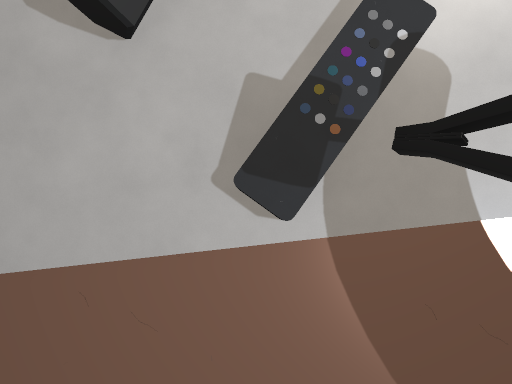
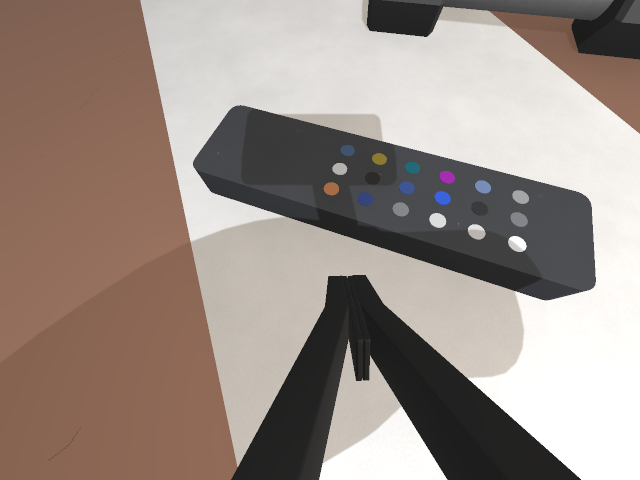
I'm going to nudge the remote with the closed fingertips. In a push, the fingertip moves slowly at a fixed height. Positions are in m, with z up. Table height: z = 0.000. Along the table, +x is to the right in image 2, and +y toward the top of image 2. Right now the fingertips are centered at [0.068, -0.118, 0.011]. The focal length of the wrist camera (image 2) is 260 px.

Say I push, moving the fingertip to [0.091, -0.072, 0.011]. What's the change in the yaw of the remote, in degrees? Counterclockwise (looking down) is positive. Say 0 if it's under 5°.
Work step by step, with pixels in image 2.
The push goes from [347, 290] to [389, 196].
In image 2, it goes mostly up.
The center of mass is at [377, 192].
The push's line passes right of the center of mass.
Pushing up, right of the center of mass, turns it counterclockwise.
Answer: 17

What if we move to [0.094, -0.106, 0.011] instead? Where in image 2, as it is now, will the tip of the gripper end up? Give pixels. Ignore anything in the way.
[406, 263]

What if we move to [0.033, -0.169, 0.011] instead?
[246, 443]
